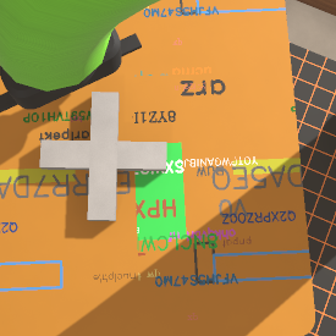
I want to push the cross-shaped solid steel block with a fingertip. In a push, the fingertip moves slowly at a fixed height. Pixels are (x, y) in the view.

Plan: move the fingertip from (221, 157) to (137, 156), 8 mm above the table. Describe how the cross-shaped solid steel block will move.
It slides along with almost no turn.
